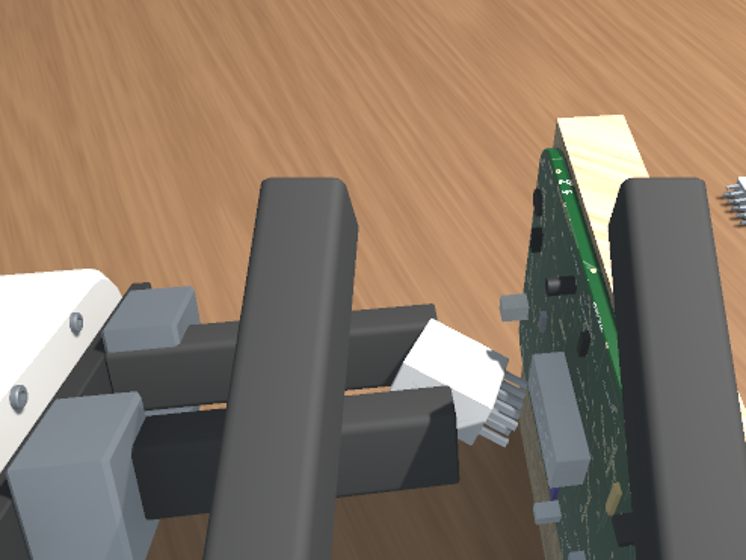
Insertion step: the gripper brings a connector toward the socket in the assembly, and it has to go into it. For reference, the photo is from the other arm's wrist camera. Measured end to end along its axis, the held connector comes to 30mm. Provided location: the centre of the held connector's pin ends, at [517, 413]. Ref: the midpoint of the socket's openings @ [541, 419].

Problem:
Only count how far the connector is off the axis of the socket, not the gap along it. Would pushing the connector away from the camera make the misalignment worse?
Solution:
No
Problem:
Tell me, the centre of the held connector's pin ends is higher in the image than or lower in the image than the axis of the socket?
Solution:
higher
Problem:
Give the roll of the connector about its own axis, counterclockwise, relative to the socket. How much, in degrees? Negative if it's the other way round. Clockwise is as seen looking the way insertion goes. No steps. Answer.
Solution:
+27
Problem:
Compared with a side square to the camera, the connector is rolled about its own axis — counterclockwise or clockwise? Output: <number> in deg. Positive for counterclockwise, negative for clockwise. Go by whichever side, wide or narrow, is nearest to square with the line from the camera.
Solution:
-30
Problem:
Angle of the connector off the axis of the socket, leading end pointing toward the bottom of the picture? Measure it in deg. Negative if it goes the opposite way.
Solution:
+33
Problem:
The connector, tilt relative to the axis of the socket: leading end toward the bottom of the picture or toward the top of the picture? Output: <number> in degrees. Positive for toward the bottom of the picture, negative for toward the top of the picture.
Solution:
+33
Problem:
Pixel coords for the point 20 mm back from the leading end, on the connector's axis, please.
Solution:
[445, 375]
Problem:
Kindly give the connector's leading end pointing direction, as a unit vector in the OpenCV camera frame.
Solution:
[0.89, 0.46, -0.03]
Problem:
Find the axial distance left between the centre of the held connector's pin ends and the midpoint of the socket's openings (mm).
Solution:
6.4
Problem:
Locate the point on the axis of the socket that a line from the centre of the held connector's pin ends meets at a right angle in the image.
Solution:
[516, 422]
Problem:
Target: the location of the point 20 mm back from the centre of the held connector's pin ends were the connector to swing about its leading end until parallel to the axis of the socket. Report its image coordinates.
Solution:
[436, 422]
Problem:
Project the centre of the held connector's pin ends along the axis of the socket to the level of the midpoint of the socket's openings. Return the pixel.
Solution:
[542, 410]
